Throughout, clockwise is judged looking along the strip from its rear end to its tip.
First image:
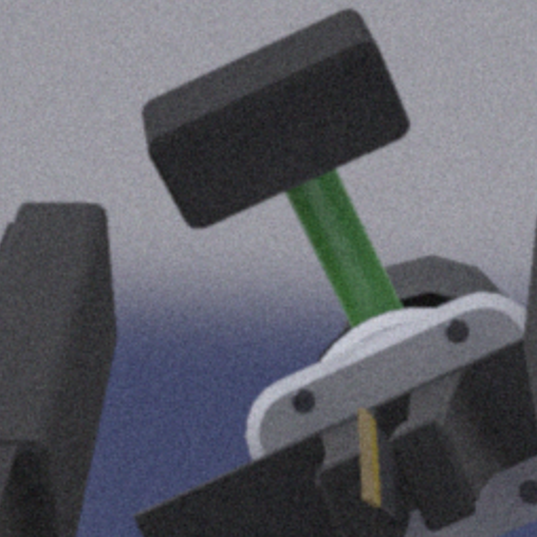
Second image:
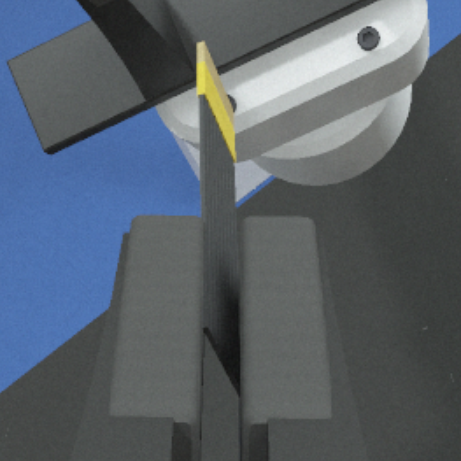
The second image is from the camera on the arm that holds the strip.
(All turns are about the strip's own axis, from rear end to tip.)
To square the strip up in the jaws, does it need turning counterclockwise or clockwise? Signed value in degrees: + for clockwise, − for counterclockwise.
20
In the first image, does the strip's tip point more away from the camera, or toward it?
Toward
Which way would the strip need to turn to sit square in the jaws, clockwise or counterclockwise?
Clockwise
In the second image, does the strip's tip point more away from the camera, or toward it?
Away
